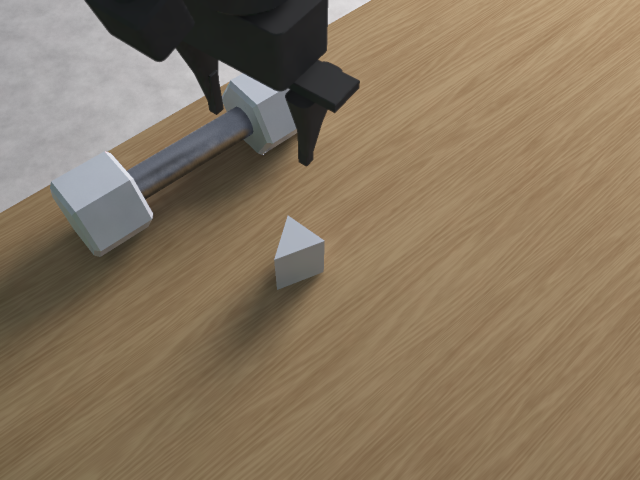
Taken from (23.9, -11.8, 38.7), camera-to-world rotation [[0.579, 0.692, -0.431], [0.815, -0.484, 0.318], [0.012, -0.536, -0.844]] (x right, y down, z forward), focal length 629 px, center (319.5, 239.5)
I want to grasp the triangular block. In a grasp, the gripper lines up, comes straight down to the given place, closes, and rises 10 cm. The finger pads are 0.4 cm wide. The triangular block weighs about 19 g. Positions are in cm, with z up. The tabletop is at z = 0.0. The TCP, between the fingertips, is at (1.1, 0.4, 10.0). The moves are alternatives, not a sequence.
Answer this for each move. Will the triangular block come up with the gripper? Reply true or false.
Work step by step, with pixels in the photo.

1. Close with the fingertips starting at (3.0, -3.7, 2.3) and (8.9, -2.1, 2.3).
Open fingertips: (231, 255) and (302, 308)
Their height above the table: 2.3 cm
Way in: clear.
Between the pads: nothing. They close 0.6 cm to the side of it.
Answer: false

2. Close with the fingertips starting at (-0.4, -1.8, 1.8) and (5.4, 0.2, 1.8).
Open fingertips: (230, 212) and (300, 256)
Their height above the table: 1.8 cm
Way in: a finger hits the triangular block at (309, 240).
Answer: false
